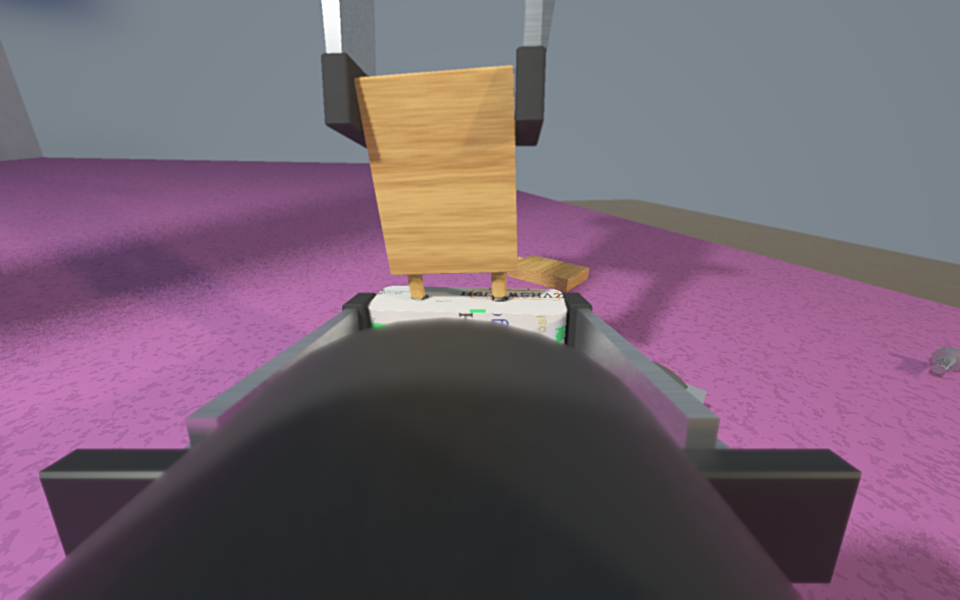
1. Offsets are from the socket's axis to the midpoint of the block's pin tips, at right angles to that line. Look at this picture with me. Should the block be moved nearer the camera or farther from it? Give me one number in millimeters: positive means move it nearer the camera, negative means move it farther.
-2 mm
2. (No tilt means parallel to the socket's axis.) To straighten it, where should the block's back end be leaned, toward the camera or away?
It should be leaned away from the camera.
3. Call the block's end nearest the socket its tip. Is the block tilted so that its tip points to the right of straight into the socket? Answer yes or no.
yes
